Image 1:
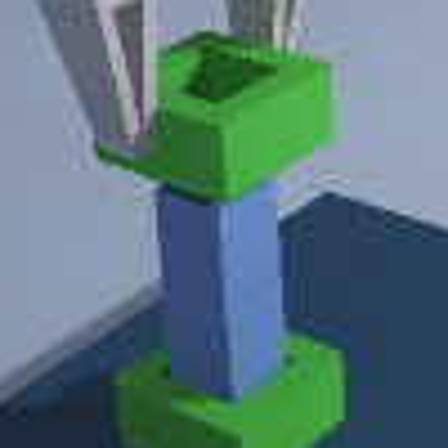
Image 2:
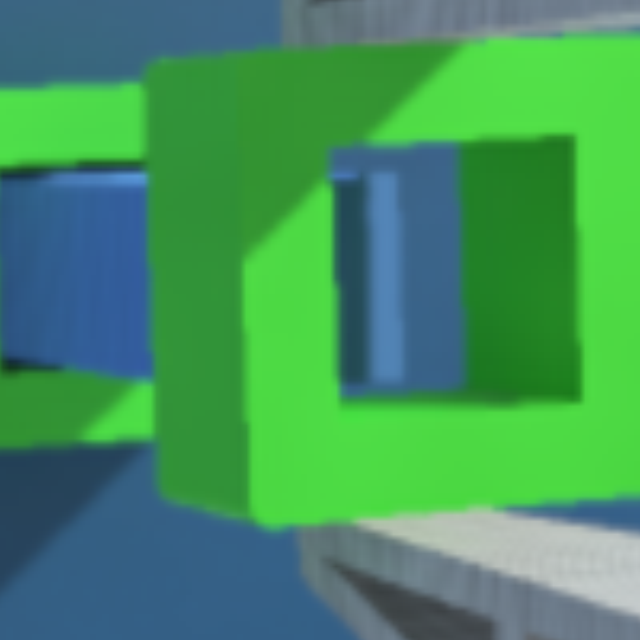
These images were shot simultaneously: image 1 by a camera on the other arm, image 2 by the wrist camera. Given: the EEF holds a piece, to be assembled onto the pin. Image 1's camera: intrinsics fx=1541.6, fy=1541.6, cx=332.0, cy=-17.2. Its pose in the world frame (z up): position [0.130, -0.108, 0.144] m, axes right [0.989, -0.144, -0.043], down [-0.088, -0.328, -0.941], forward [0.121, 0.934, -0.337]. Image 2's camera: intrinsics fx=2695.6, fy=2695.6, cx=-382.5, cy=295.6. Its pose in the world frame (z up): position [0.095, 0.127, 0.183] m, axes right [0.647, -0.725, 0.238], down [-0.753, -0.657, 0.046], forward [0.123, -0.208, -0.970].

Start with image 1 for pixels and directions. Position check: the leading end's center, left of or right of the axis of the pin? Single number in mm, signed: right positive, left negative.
0.5
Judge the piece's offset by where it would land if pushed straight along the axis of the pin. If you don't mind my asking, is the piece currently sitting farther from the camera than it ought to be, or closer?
farther
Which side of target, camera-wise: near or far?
Far.
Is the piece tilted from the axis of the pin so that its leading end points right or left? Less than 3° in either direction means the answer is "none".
none
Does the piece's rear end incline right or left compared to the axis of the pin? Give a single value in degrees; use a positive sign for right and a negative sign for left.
0.4
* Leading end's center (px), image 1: (216,148)
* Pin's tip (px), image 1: (214,182)
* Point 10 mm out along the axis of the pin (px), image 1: (209,112)
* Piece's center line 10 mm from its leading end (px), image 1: (211,76)
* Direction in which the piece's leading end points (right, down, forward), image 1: [0.04, 0.94, 0.34]
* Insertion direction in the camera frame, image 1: [0.04, 0.94, 0.34]
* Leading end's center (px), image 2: (347,270)
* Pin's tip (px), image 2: (305,282)
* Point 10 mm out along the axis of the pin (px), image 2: (404,290)
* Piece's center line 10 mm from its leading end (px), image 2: (454,276)
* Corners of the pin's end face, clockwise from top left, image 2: (205,182), (397,172), (403,379), (212,393)
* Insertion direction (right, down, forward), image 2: [-0.24, -0.05, 0.97]
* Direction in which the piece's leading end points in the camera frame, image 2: [-0.24, -0.04, 0.97]
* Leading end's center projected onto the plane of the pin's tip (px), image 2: (304,266)
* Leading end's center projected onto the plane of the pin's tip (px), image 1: (218,180)
